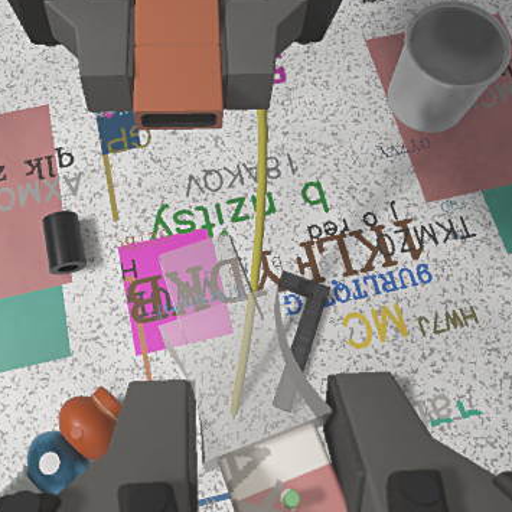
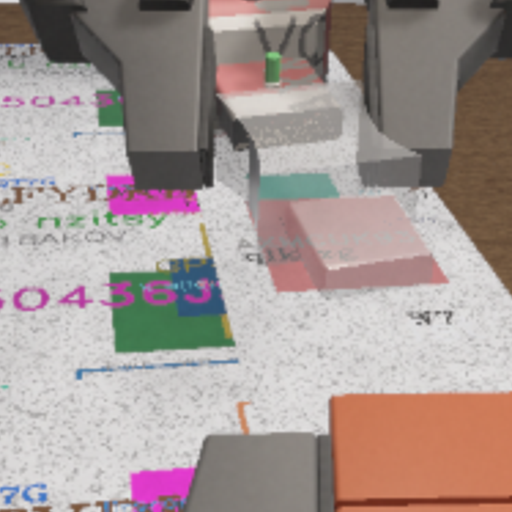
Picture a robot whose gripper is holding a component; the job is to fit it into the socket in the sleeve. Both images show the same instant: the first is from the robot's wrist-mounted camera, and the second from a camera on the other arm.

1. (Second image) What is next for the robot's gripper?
Swing the component's back end 15° right and 13° farther from the camera, pivoting on its tip. Shift the component 2.1 mm right and 2.6 mm farther from the camera. Then slide it straight in.
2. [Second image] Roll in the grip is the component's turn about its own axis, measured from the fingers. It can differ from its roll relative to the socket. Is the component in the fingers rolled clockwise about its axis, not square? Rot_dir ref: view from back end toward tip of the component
No
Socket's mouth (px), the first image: (179, 120)
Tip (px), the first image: (194, 247)
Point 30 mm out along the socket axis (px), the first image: (181, 267)
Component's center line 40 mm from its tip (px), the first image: (279, 478)
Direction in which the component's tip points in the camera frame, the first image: [-0.34, -0.80, 0.50]
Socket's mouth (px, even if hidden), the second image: (427, 435)
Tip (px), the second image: (379, 276)
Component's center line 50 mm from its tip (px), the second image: (258, 80)
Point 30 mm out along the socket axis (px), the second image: (399, 282)
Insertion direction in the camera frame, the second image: [0.03, 0.21, -0.98]
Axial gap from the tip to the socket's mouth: 27.0 mm
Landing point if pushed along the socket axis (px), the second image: (400, 413)
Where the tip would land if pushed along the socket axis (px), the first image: (191, 115)
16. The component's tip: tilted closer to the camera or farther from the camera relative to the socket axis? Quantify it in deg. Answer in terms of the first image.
Farther, 10°
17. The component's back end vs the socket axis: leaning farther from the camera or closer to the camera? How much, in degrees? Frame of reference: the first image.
Closer, 10°
